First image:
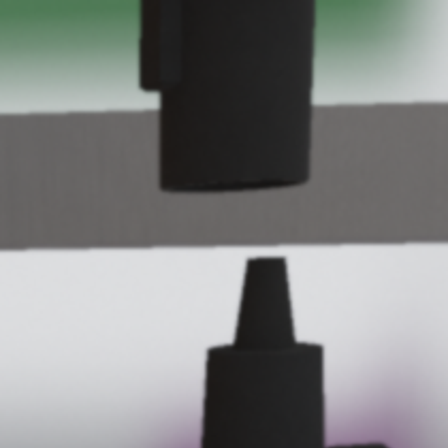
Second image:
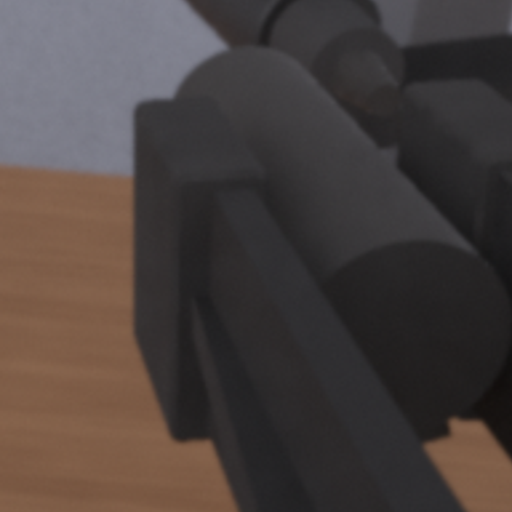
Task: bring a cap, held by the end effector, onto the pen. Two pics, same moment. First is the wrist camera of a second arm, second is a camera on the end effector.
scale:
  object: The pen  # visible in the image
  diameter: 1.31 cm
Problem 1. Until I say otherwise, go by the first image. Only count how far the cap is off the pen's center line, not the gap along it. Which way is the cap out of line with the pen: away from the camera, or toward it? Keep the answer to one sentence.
It is out of line away from the camera.

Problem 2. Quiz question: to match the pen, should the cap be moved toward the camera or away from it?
Toward it

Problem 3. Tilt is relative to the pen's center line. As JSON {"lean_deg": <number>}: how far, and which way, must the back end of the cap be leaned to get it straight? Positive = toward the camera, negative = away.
{"lean_deg": 4}

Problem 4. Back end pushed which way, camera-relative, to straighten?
Toward the camera.

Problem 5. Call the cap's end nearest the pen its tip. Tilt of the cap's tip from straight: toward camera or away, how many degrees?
Toward, 4°

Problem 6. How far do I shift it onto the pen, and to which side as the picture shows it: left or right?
3.6 mm to the right

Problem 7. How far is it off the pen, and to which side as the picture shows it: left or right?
3.6 mm to the left
